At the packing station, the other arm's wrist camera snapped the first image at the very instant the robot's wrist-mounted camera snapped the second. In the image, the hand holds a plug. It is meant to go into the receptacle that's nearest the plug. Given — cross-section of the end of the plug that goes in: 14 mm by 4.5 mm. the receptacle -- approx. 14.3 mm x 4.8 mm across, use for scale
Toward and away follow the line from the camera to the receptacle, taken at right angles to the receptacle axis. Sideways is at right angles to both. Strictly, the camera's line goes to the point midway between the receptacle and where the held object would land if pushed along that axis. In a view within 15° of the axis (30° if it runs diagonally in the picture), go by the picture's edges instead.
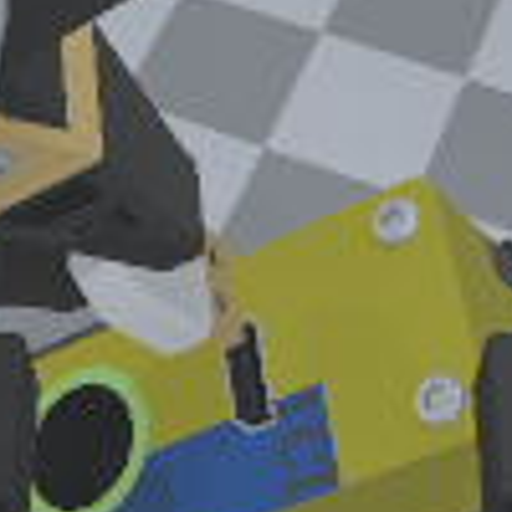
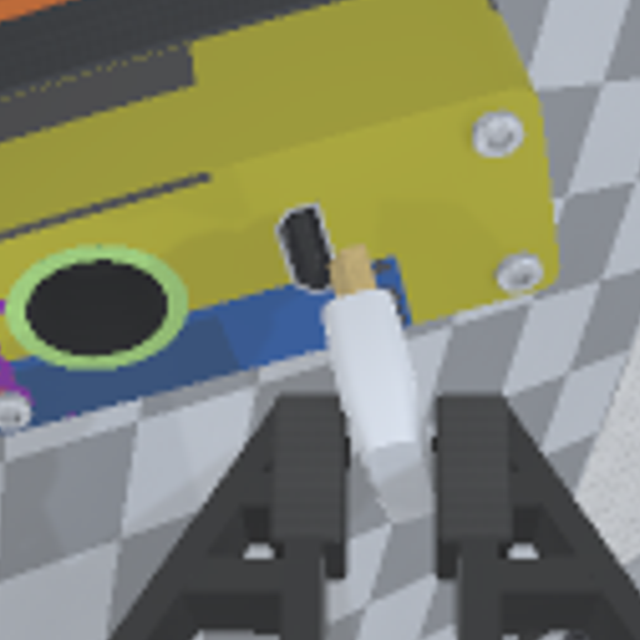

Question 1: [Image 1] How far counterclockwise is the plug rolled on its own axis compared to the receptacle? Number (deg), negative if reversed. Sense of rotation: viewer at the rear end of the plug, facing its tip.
0

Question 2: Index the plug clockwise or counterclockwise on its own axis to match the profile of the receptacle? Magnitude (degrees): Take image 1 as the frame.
0°

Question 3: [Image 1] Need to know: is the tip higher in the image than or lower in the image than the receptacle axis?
Higher

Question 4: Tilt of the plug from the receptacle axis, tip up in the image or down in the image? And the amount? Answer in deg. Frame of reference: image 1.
0°

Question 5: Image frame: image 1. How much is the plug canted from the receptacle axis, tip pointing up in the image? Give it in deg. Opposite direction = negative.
0

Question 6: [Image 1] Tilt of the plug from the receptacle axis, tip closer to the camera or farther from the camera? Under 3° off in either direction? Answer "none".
none
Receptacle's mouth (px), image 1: (246, 376)
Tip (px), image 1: (221, 298)
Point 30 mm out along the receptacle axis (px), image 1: (102, 295)
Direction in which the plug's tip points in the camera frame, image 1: [0.54, 0.36, 0.76]
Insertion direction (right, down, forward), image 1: [0.53, 0.36, 0.77]
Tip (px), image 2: (356, 288)
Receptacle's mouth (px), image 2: (307, 251)
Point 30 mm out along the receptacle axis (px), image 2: (353, 454)
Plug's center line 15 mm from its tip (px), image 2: (381, 393)
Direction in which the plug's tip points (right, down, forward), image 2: [-0.19, -0.75, 0.63]
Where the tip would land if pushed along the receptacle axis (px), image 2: (338, 214)
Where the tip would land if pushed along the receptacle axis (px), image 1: (272, 329)
